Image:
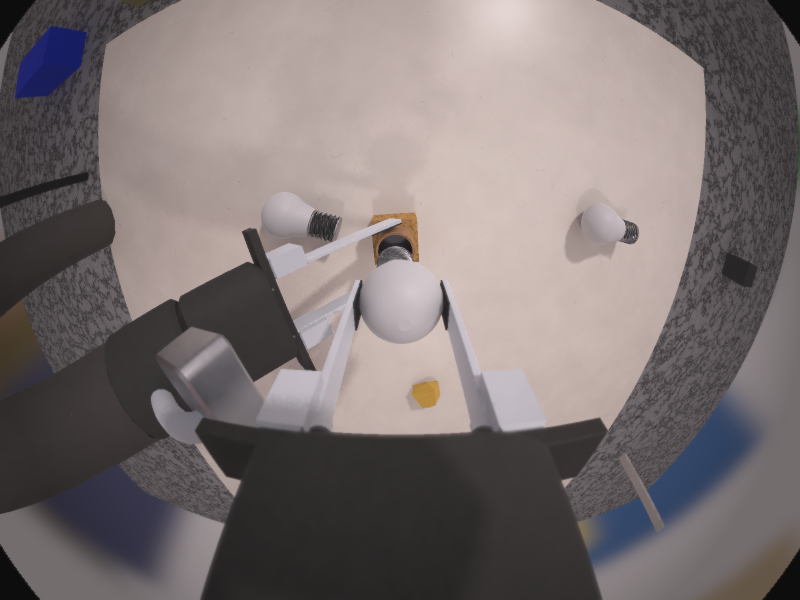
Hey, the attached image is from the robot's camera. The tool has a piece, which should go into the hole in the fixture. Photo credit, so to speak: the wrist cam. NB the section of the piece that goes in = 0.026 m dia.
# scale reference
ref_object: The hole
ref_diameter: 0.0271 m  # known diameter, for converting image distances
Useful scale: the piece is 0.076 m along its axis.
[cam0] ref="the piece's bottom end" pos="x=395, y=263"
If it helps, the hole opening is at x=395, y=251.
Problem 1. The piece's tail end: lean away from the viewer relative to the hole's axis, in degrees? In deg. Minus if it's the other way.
3
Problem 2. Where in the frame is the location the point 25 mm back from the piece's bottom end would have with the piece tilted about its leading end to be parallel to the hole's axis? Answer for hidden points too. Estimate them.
x=395, y=276
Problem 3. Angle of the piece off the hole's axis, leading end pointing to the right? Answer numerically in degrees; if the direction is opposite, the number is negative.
-4
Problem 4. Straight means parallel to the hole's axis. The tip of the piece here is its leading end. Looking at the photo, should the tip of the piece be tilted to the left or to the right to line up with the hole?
To the right.
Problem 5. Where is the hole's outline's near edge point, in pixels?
x=395, y=234
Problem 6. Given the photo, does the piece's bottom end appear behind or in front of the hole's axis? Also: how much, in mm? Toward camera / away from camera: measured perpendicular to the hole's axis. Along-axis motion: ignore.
0 mm
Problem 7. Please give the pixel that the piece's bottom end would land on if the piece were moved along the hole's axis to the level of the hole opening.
x=395, y=251
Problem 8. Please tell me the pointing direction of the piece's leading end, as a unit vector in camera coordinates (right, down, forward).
[-0.08, -0.48, 0.87]
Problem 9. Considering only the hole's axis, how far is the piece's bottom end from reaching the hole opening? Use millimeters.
Can't tell exactly from this far: roughly 13 to 38 mm. A closer look would settle it.
